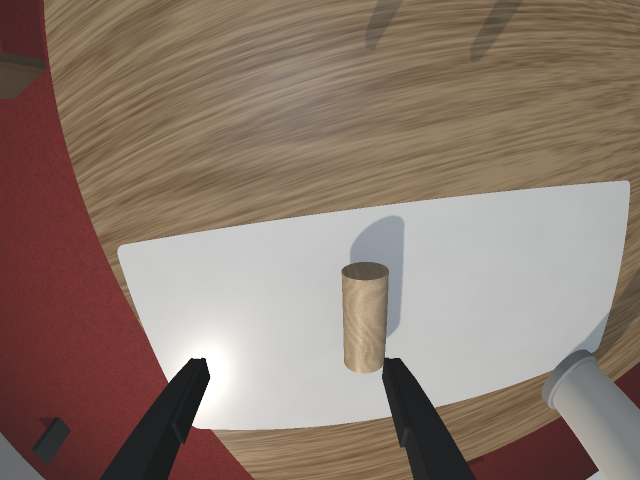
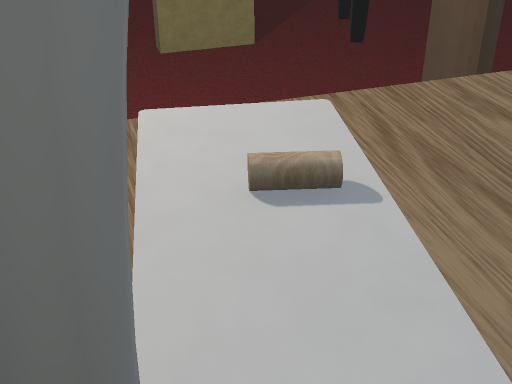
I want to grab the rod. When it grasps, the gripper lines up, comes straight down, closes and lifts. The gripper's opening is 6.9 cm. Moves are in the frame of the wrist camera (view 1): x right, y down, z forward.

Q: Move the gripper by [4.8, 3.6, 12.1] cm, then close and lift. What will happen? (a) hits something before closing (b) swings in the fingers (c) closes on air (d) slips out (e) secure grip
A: d

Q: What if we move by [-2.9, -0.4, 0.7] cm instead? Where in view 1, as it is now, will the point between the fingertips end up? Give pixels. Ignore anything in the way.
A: [226, 352]

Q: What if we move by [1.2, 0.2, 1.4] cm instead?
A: [325, 362]

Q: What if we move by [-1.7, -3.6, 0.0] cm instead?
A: [245, 279]

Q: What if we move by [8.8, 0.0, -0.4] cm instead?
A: [505, 360]
